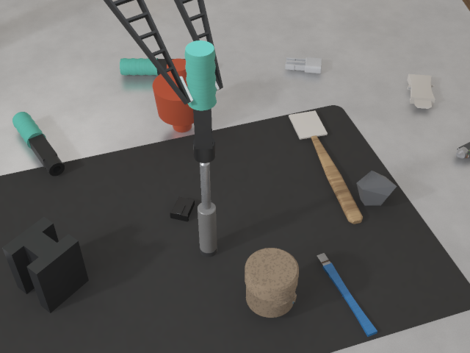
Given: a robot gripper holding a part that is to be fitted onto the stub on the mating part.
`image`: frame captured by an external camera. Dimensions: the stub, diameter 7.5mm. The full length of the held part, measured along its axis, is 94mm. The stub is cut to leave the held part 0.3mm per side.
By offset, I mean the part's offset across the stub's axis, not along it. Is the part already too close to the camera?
Yes
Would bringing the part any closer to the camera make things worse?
Yes
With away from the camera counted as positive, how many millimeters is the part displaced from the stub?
-5.4 mm
